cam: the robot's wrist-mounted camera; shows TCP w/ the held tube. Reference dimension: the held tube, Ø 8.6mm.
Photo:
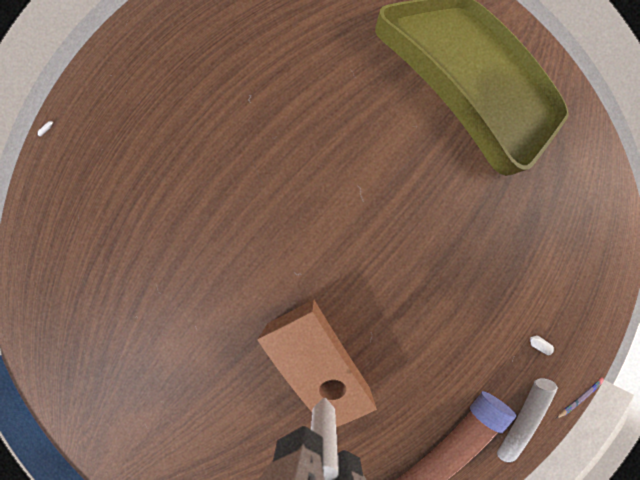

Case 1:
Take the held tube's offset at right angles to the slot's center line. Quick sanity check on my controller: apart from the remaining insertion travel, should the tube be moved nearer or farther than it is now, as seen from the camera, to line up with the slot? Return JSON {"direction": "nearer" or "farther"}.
{"direction": "farther"}
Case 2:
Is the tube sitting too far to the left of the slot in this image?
Yes
